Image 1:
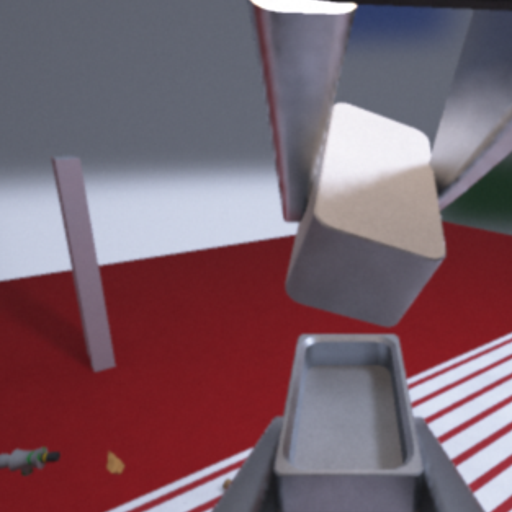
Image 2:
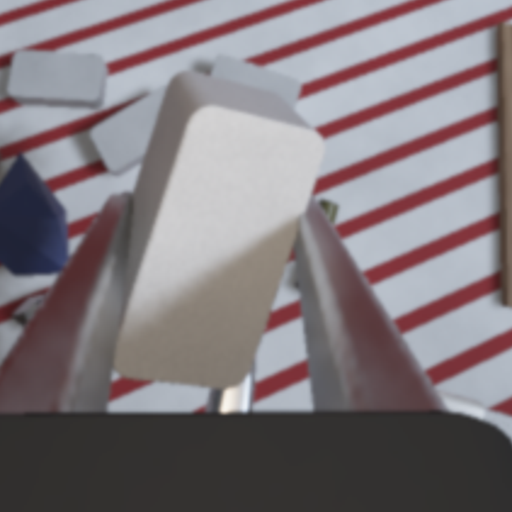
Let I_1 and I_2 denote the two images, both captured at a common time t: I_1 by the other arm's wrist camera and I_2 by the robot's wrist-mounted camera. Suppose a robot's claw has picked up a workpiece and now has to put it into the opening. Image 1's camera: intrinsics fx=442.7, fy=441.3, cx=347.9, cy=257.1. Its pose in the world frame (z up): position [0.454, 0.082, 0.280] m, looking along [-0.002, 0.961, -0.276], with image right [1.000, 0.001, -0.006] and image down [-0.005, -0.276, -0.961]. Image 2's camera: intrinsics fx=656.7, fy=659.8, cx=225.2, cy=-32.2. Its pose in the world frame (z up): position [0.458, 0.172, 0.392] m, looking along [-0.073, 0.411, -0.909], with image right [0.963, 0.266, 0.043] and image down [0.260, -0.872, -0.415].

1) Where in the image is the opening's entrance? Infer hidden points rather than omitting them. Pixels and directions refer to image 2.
(194, 211)
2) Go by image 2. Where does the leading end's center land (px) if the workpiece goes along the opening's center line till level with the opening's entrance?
(199, 193)
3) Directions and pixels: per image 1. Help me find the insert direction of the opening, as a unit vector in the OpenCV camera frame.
[0.00, 0.92, 0.38]
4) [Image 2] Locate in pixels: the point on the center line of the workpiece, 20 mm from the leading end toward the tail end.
(219, 251)
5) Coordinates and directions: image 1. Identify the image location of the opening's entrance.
(348, 388)
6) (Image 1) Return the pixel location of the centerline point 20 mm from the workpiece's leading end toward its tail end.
(381, 171)
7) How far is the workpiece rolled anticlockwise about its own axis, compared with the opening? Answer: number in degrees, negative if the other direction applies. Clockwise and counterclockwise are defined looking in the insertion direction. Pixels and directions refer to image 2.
+1
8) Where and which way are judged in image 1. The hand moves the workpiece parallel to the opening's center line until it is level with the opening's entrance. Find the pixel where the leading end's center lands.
(348, 378)
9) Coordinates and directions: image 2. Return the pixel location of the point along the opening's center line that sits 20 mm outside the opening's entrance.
(191, 214)
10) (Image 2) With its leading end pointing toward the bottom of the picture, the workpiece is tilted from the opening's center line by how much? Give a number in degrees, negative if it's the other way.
-26
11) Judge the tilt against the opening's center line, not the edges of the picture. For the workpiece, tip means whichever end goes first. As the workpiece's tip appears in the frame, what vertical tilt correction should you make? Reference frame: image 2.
Tip tilted down
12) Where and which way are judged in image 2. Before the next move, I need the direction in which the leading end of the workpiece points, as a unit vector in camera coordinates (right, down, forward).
[-0.25, -0.14, 0.96]
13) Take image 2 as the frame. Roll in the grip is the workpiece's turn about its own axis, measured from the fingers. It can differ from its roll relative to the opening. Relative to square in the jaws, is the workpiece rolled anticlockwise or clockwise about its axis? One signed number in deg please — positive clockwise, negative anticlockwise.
+18
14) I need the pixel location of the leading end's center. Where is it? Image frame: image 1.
(348, 238)
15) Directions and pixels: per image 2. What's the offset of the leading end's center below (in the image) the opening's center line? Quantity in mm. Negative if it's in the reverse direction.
-4.2
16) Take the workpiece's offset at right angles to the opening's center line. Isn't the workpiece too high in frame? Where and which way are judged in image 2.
Yes
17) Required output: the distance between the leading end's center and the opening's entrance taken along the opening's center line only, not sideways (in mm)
41.0 mm
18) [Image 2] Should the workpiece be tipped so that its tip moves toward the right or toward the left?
Its tip should move toward the right.
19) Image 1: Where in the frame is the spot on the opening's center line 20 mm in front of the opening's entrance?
(348, 323)
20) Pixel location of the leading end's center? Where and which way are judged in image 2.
(195, 195)
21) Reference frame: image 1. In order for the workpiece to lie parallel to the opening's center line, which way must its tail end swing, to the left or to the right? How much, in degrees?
left, 20 degrees
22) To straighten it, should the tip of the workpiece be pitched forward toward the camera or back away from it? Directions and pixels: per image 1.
The tip should be pitched forward toward the camera.
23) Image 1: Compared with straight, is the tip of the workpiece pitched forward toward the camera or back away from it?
The tip is pitched back away from the camera.
